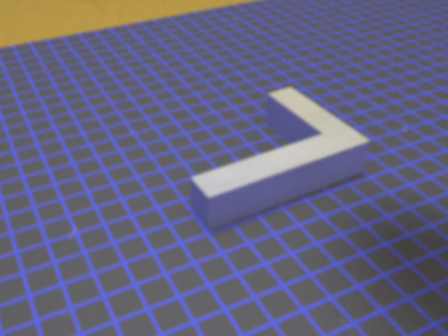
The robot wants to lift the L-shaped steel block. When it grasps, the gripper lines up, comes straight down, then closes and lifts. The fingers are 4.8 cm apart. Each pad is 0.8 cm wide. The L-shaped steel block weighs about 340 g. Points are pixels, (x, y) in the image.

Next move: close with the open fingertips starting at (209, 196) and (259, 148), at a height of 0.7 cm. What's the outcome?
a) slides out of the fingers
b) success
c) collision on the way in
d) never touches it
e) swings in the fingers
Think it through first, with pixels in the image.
Way in: a finger hits the L-shaped steel block at (198, 175).
Answer: c
